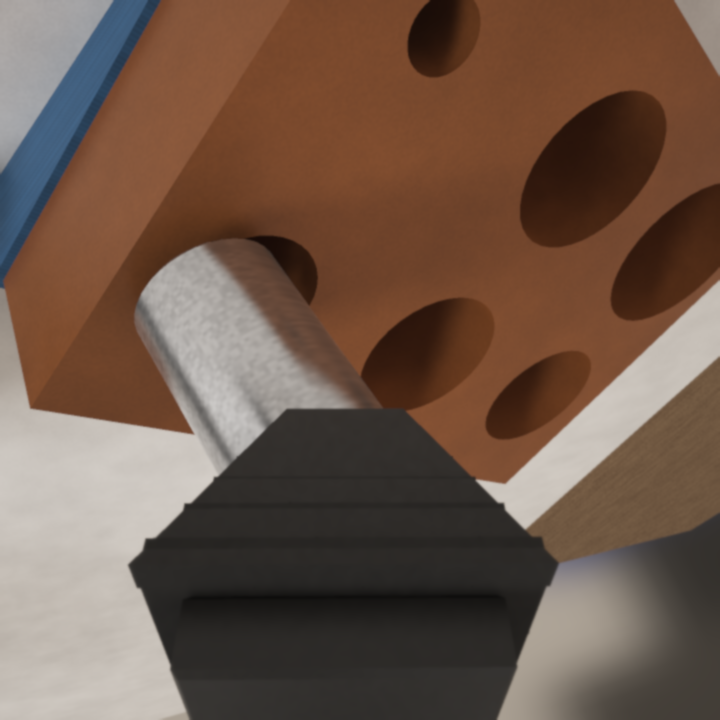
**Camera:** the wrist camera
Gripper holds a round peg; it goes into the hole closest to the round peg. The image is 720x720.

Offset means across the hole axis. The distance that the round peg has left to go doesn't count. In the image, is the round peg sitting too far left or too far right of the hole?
Left
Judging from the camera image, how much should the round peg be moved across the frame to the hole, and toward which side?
8 mm toward the right
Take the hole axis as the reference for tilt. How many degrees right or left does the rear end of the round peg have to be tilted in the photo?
5° left.
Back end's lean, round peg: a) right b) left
a
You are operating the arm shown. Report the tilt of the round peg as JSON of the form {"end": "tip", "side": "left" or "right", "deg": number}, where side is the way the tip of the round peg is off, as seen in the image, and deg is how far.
{"end": "tip", "side": "left", "deg": 5}
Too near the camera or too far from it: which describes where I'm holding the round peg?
Too near the camera.
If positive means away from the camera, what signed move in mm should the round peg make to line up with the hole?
+10 mm
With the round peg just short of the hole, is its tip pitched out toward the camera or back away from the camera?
Out toward the camera
